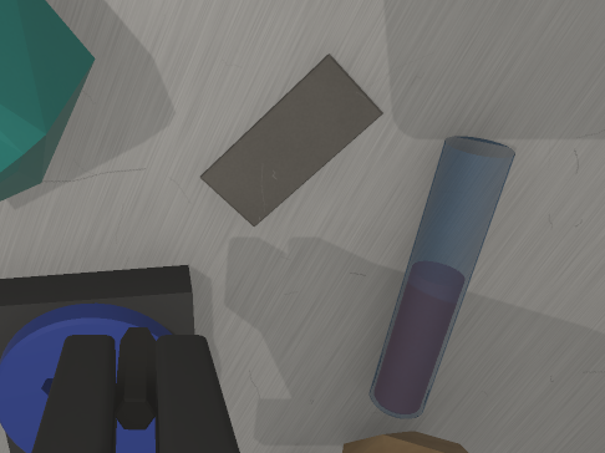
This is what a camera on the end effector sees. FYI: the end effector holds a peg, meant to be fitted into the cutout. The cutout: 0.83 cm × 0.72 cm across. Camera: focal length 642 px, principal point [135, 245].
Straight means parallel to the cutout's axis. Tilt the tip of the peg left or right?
Left
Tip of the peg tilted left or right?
Right
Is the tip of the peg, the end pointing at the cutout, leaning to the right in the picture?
Yes
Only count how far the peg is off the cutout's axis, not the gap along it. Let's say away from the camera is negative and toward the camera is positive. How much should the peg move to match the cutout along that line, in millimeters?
-53 mm
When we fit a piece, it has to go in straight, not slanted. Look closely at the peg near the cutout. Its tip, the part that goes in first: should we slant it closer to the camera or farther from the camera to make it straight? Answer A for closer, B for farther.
A
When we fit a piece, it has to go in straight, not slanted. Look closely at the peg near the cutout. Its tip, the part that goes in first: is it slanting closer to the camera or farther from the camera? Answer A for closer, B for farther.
B
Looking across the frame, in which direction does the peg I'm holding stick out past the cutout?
To the right.
